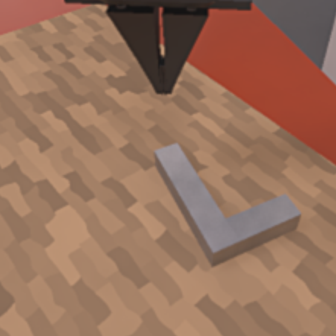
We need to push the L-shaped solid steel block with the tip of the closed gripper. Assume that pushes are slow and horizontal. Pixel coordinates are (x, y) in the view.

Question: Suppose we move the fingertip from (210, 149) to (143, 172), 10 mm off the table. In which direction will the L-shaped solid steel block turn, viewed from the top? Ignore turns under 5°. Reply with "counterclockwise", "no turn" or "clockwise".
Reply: counterclockwise
